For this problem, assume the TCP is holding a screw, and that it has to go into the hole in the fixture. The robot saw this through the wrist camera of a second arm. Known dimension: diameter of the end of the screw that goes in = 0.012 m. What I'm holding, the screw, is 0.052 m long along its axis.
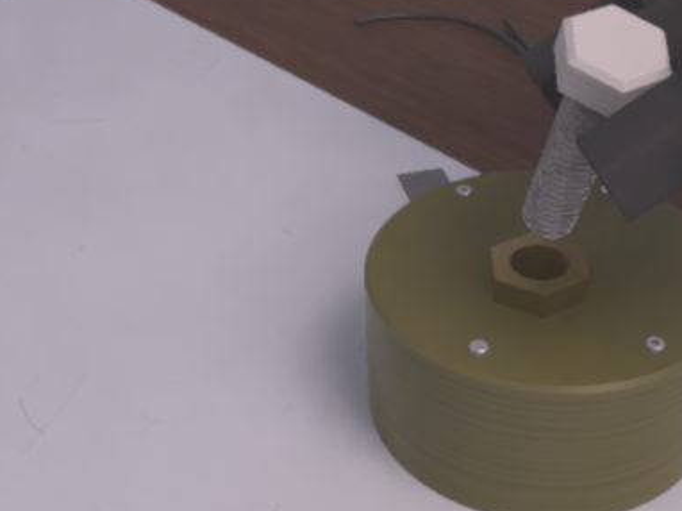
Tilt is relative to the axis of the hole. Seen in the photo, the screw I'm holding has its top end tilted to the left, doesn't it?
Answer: No
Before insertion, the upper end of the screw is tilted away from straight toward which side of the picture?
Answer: Right
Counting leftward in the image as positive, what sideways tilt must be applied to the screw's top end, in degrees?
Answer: 11°
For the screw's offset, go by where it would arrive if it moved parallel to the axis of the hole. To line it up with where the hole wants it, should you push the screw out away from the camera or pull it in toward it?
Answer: Push out
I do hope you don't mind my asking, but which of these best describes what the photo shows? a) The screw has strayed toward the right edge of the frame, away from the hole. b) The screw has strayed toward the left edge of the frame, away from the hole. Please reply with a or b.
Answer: a
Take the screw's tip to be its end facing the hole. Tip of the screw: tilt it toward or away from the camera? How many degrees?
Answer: Toward, 19°
